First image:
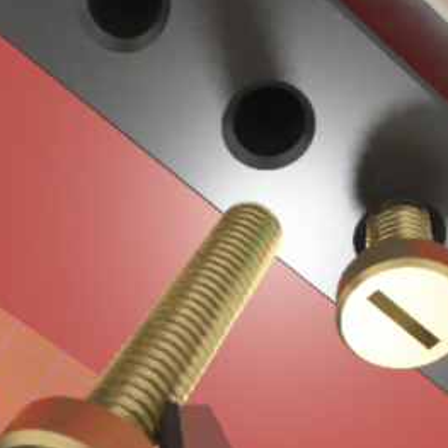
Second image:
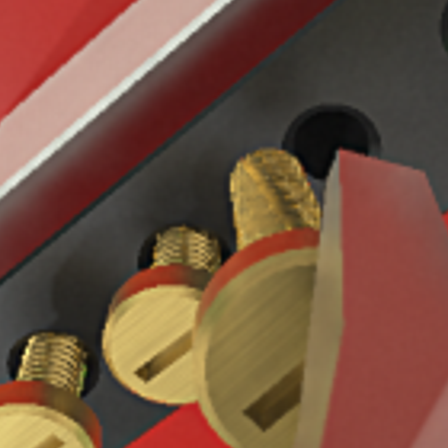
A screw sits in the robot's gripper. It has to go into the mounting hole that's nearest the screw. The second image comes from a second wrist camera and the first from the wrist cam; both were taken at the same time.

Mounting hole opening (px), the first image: (267, 126)
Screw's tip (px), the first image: (251, 231)
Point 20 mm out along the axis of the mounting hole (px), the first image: (256, 186)
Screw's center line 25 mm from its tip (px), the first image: (190, 319)
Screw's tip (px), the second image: (268, 184)
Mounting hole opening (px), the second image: (331, 150)
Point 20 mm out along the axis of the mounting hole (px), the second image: (339, 214)
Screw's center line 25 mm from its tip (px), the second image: (282, 237)
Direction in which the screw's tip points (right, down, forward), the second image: [-0.13, -0.32, 0.94]
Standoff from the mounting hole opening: 15.8 mm
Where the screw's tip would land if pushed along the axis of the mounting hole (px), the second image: (269, 135)
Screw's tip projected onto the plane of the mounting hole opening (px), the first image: (260, 182)
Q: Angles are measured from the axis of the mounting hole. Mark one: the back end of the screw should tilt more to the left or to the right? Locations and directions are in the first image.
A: right
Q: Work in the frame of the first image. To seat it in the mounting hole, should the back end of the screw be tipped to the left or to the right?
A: right
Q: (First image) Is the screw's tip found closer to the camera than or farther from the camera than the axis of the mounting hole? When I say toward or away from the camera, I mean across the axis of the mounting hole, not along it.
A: Farther
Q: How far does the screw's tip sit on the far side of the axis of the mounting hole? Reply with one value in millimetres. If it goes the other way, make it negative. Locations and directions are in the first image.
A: 9.2
